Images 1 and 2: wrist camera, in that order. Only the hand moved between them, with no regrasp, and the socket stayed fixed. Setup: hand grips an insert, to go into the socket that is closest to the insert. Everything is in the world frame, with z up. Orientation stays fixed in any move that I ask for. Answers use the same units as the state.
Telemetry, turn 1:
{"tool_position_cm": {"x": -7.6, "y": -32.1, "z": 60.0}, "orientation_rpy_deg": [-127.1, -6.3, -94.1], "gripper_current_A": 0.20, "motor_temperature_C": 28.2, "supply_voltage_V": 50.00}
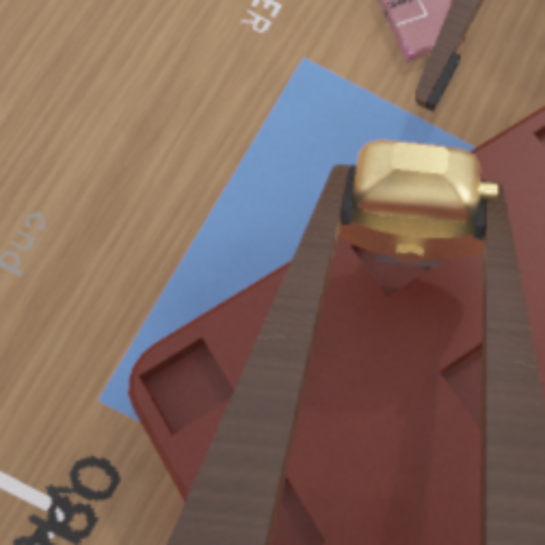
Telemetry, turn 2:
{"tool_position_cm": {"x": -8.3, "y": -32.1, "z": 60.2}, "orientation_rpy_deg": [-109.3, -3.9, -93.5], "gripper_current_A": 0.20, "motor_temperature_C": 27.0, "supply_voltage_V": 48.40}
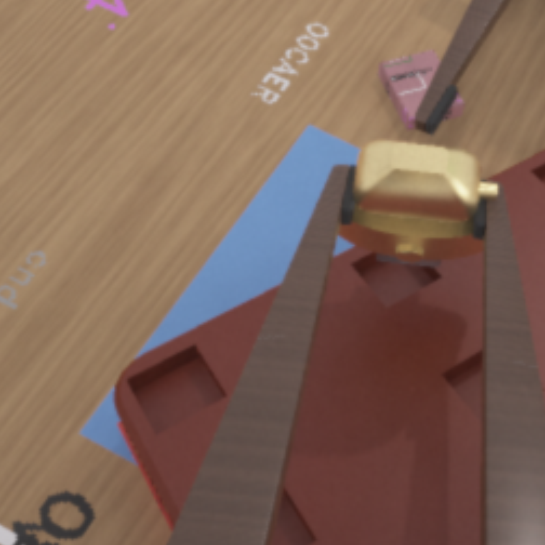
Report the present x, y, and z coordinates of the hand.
{"x": -8.3, "y": -32.1, "z": 60.2}
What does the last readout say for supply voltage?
48.40 V
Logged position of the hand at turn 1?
{"x": -7.6, "y": -32.1, "z": 60.0}
